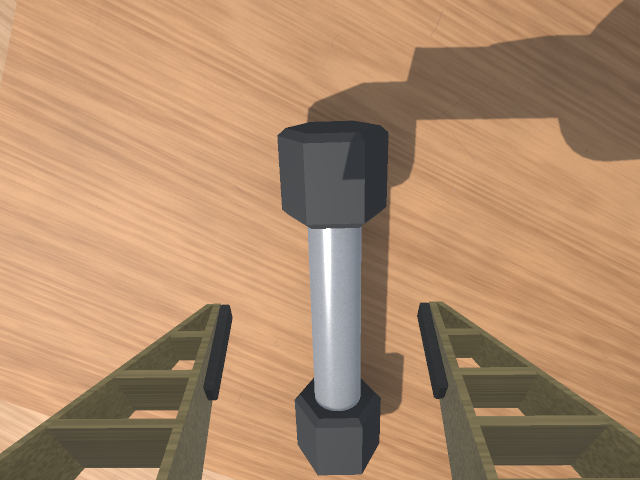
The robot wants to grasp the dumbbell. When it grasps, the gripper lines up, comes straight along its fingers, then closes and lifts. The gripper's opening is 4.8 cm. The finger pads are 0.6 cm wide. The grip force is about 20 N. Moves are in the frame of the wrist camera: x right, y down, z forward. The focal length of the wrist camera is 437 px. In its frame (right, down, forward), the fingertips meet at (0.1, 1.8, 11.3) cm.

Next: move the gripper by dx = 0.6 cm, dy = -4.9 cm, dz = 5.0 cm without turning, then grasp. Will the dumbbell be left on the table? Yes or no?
Yes

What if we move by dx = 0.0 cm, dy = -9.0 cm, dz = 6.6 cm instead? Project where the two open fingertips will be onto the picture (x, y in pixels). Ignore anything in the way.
(264, 64) and (381, 62)

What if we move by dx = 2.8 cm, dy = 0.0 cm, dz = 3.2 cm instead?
(335, 294) and (480, 293)

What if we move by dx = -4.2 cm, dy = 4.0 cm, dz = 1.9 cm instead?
(106, 433) and (265, 431)

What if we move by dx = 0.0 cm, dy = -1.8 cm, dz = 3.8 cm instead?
(253, 241) and (393, 239)
